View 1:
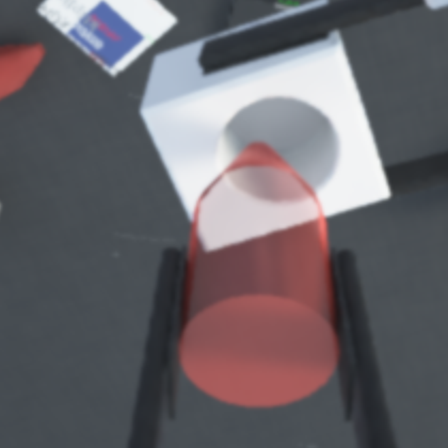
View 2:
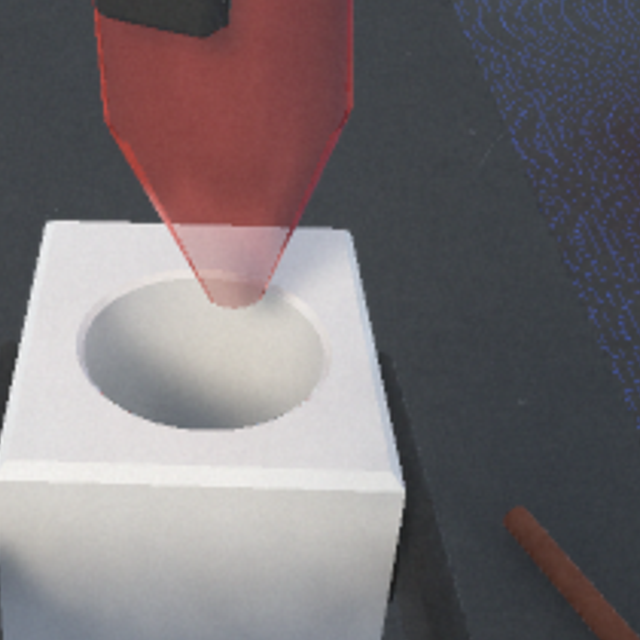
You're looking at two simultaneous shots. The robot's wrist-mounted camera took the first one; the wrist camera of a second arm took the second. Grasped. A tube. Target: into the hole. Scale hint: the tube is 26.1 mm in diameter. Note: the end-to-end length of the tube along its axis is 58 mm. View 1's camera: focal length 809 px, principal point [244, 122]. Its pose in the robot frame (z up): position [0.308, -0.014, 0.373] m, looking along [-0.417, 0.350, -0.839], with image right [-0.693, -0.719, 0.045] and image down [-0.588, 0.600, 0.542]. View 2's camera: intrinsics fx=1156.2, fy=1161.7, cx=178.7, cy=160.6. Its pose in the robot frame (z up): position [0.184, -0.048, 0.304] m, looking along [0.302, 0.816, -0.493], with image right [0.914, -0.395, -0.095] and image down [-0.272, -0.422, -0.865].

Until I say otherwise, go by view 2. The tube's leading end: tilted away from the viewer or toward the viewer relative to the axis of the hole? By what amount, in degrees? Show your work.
If it were straight, the tube would be seen about 54° from end-on
It's seen about 57° from end-on
Its rear end leans 57 - 54 = 3° away from the viewer, so its leading end points toward the viewer
Final answer: toward, 3°
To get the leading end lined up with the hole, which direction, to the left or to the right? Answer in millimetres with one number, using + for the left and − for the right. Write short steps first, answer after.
Leading end at [235, 292], hole at [204, 342]
Gap along the axis ≈ 4.4 mm
Pushed straight in, it lands at [233, 323]
Its miss has a component of 28.6 px to the right
Scale that way ≈ 8.66 px/mm
Offset = 28.6 / 8.66 = 3.3 mm
Final answer: 3.3
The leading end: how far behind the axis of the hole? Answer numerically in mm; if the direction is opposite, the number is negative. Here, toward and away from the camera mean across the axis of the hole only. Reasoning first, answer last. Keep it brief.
View 2: leading end at [235, 292], hole at [204, 342]
View 1: leading end at [258, 153], hole at [278, 152]
Let g be the gap along the axis, d the offset away from view 2's camera, and s the offset to the right in view 2
s ≈ 3.3 mm
In view 2 it looks 5.8 mm out along the axis: 0.79 g + 0.62 d - 0.01 s = 5.8
In view 1 it looks -4.5 mm across the axis (right is positive): -0.98 d - 0.22 s = -4.5
Solving: g = 4.4 mm, d = 3.9 mm
Final answer: 3.9
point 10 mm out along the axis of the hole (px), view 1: [279, 173]
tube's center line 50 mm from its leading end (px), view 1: [258, 316]
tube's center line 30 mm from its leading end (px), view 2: [224, 47]
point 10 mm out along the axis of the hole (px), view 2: [207, 269]
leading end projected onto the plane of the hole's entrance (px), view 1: [258, 144]
